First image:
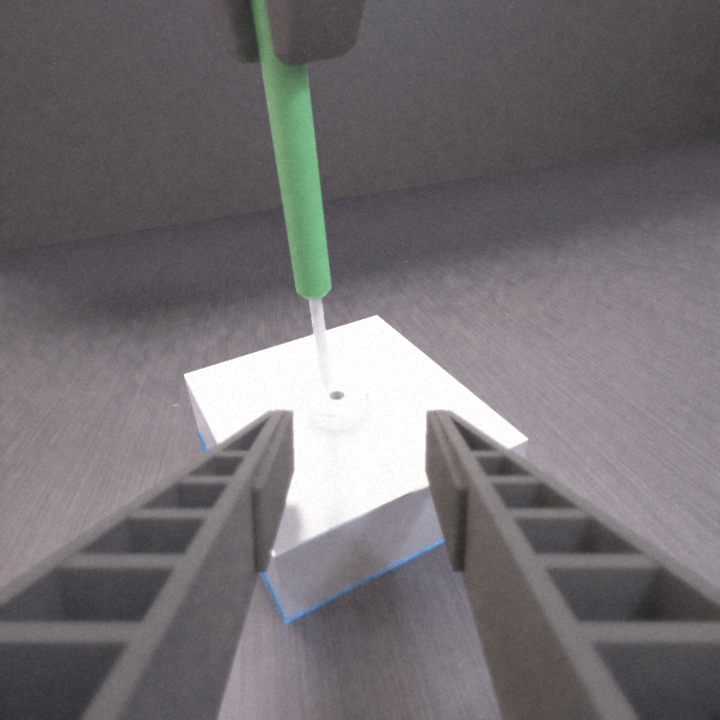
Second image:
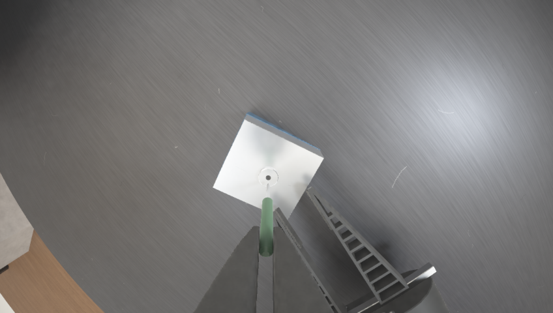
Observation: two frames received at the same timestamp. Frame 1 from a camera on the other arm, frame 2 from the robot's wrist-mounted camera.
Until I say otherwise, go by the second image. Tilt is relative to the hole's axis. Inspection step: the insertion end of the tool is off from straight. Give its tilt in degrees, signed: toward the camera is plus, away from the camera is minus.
3°
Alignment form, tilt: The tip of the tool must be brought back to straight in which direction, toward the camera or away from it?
The tip must be brought back 3° away from the camera.
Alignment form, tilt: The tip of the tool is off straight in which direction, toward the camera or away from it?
The tip is off straight by 3° toward the camera.
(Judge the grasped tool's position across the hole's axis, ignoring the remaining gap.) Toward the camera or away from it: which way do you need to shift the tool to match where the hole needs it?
Toward
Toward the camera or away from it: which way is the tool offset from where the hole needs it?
Away
